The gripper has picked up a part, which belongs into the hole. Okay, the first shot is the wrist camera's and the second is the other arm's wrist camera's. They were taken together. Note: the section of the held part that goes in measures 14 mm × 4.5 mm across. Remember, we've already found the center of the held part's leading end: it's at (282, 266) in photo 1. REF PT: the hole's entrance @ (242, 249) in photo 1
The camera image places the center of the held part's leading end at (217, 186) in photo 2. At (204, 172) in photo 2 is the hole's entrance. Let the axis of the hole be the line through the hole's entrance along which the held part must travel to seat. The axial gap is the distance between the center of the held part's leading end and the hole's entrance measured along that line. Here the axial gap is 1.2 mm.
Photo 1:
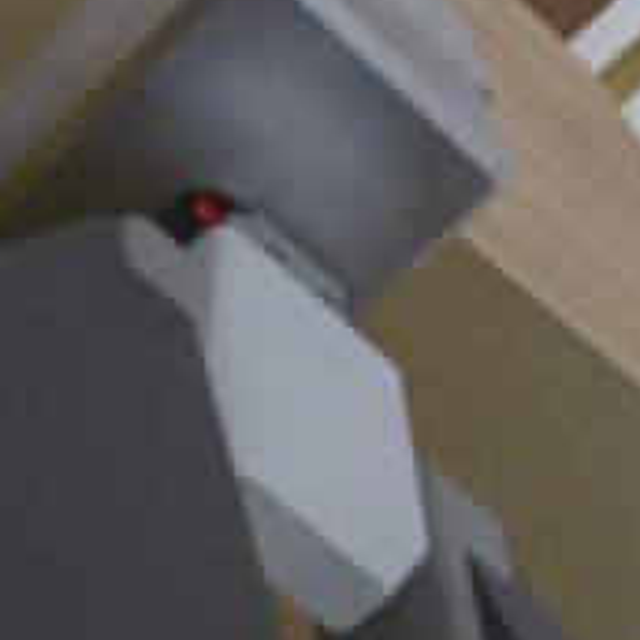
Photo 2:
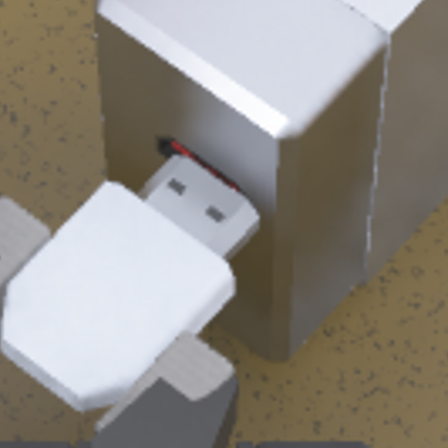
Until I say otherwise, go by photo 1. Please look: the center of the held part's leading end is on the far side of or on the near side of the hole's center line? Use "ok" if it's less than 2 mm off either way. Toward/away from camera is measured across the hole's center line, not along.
ok
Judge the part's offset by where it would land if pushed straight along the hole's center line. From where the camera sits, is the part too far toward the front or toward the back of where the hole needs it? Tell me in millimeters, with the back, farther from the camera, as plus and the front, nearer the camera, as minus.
+1.0 mm
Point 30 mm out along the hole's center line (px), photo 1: (235, 483)
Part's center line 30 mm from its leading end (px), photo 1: (289, 509)
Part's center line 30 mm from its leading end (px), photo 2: (61, 352)
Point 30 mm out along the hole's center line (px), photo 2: (49, 337)
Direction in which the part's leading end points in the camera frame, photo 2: [0.64, -0.72, 0.25]
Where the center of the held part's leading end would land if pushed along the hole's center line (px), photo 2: (223, 179)
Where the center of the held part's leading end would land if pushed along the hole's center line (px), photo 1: (282, 259)
